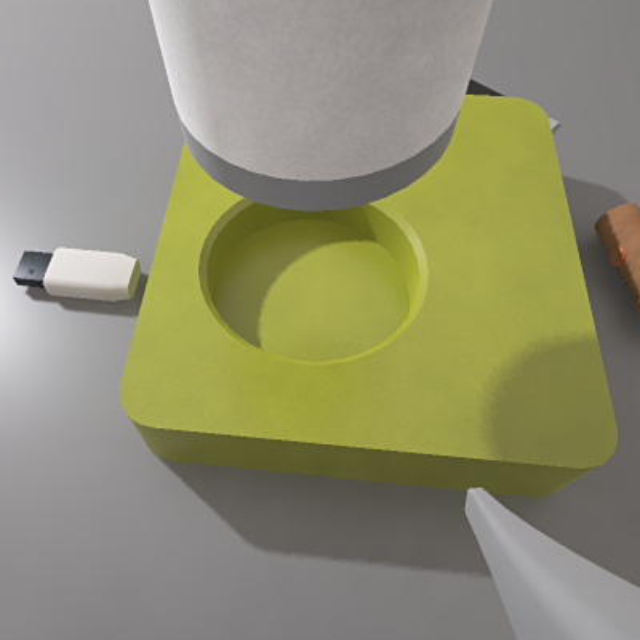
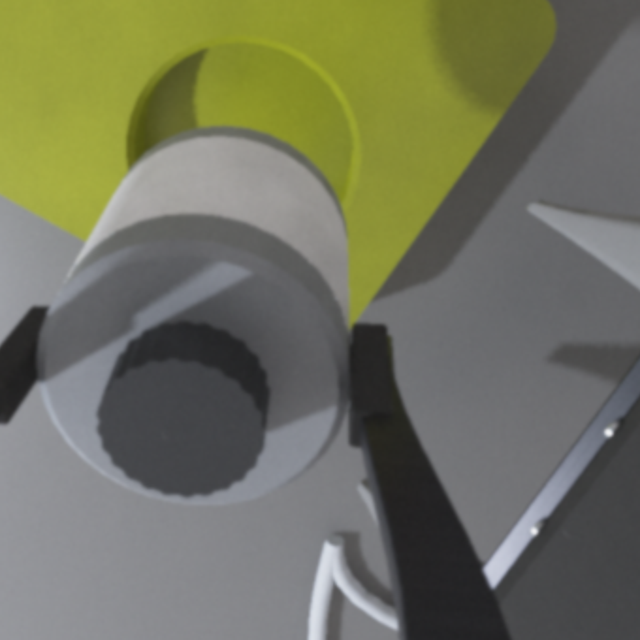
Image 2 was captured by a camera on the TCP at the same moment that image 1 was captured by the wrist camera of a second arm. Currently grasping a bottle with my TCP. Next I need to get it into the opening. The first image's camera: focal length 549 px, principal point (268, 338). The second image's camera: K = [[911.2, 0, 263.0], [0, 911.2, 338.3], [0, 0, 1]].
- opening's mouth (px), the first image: (312, 263)
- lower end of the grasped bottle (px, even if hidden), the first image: (316, 113)
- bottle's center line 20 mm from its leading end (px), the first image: (317, 16)
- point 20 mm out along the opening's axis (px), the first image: (316, 215)
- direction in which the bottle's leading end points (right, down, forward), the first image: [0.06, 0.47, 0.88]
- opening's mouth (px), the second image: (242, 158)
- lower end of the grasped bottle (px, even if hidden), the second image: (228, 239)
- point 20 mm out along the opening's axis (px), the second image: (234, 180)
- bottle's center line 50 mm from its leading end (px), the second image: (200, 351)
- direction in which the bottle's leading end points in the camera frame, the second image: [0.07, -0.51, 0.86]
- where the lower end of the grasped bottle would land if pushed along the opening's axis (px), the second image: (251, 170)
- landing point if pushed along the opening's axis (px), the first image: (306, 273)
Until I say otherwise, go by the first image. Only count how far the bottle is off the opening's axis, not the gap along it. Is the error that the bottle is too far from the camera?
No
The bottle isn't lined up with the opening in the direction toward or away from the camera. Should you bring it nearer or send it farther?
Farther
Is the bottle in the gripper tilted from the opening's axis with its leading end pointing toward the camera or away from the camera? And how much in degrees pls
away, 2.3°
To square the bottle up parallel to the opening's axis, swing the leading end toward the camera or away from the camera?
toward
